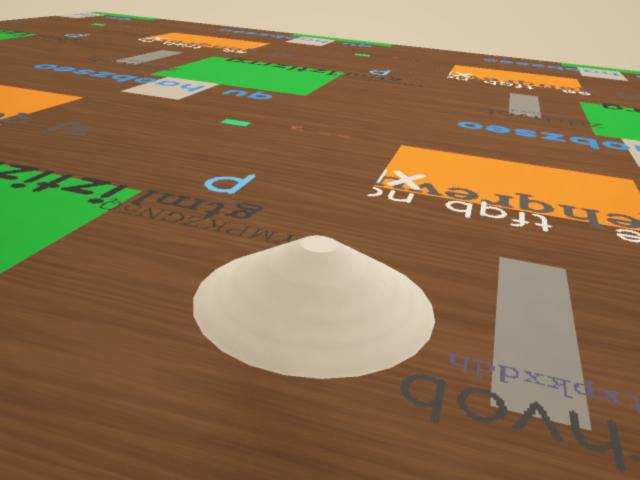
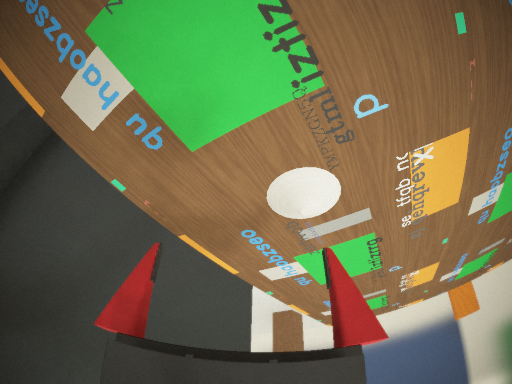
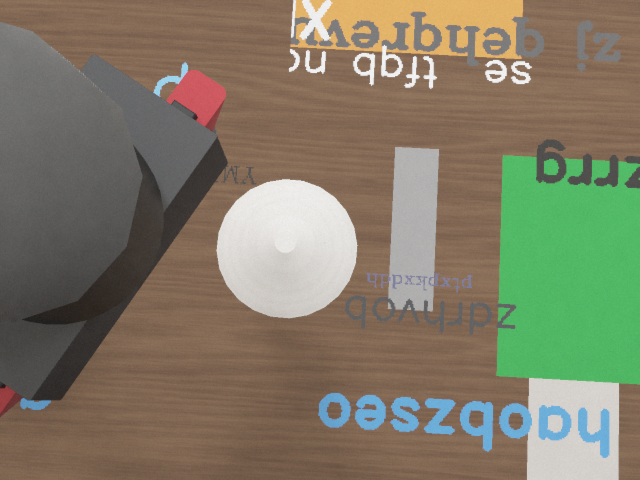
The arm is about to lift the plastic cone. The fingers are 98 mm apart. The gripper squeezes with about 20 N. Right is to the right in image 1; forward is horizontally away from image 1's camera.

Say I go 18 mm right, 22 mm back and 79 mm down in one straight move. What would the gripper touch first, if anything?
The plastic cone
